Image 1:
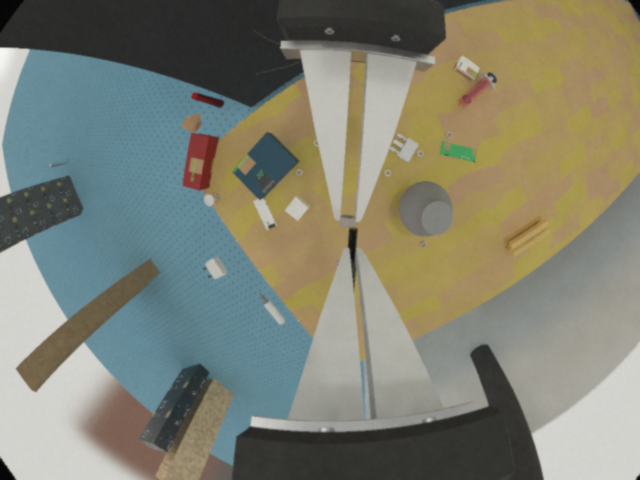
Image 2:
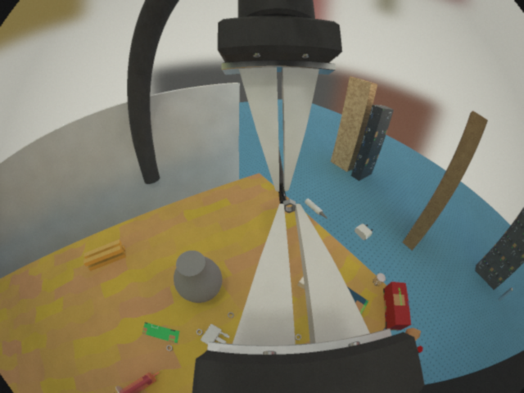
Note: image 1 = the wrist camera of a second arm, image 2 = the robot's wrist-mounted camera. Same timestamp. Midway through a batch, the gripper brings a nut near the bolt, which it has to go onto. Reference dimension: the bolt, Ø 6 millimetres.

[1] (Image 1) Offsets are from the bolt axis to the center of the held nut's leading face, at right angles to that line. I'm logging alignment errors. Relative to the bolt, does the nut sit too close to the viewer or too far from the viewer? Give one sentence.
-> It sits too close to the viewer.
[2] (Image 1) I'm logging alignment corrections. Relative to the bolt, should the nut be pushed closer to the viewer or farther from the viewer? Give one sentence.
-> It should be pushed farther from the viewer.
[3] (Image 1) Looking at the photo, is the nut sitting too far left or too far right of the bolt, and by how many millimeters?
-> Too far left, 4.1 mm
